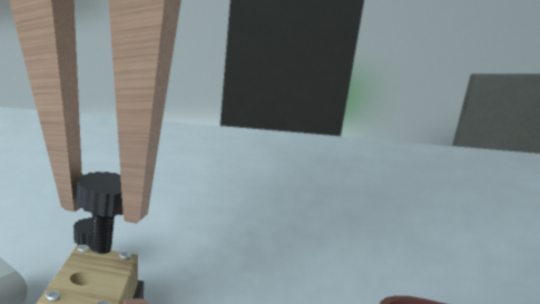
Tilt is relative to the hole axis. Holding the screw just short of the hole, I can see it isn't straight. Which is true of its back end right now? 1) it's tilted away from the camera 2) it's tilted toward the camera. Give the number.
2
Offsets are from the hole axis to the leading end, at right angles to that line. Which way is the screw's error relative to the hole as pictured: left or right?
Right
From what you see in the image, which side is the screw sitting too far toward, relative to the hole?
The right
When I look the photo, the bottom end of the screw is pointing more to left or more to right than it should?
left
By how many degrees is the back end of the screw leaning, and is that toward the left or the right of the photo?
4°, toward the right.
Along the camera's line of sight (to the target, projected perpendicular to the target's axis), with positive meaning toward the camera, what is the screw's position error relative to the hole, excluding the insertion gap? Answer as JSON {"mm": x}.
{"mm": -1.5}
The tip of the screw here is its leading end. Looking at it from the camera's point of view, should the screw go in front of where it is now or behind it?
front
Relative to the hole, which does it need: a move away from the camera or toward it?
toward
